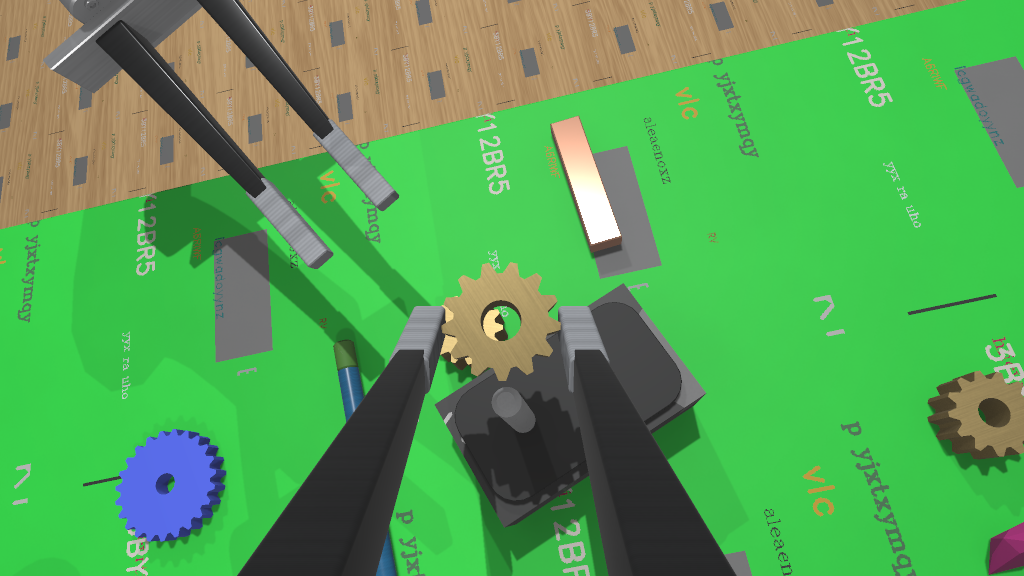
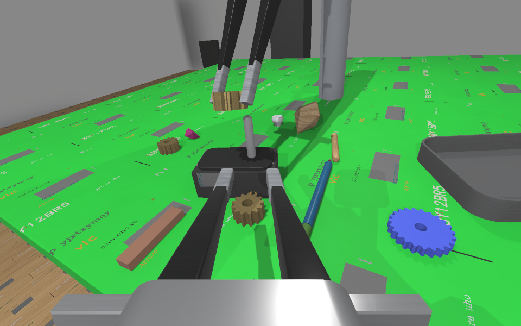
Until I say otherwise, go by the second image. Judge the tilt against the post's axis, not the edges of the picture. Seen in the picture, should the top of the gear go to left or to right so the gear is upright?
left
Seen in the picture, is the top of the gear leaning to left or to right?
right
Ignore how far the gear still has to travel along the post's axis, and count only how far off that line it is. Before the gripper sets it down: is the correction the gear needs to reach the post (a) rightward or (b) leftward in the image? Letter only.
a
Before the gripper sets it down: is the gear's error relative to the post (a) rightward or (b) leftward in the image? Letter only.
b
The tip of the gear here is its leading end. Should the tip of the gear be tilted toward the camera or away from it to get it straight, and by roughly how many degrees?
Away from the camera, 13.6°
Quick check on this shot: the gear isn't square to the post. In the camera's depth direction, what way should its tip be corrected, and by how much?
Away from the camera, 13.6°
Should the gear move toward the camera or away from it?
away
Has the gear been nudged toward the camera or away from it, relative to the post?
Toward it
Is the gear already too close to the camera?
Yes
